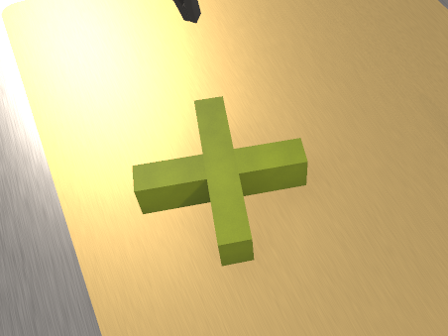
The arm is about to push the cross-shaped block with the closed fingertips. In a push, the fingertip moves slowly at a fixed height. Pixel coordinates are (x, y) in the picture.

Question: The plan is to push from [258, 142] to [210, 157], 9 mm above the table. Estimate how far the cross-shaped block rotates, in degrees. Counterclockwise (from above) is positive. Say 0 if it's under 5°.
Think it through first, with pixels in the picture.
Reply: In the picture, it goes mostly left.
The center of mass is at [222, 175]. Projected to the push's height, it's at [223, 180].
The push's line passes above the center of mass.
Pushing left, above the center of mass, turns it counterclockwise.
Answer: 22
